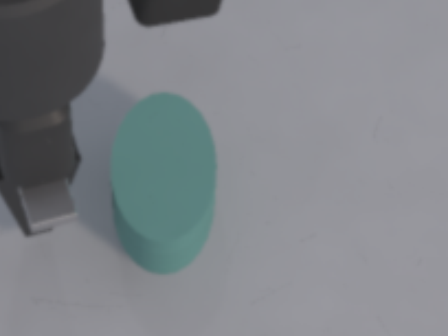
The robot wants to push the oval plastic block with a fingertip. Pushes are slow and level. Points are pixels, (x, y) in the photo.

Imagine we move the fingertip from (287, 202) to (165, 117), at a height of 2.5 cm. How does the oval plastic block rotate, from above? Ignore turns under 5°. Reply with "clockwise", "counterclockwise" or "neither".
counterclockwise
